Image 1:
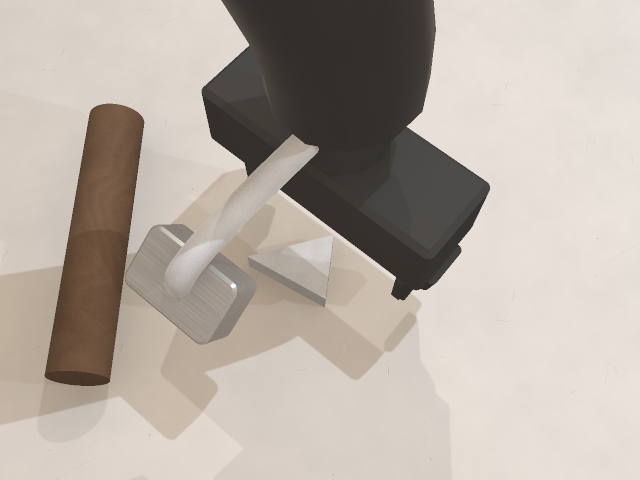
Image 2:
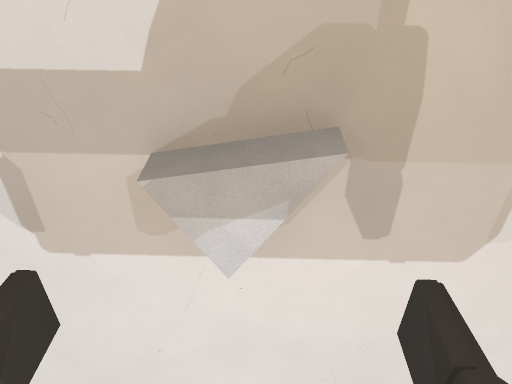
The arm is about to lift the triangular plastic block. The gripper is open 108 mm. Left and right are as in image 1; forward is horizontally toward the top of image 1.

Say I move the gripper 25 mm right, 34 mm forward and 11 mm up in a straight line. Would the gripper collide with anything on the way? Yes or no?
No
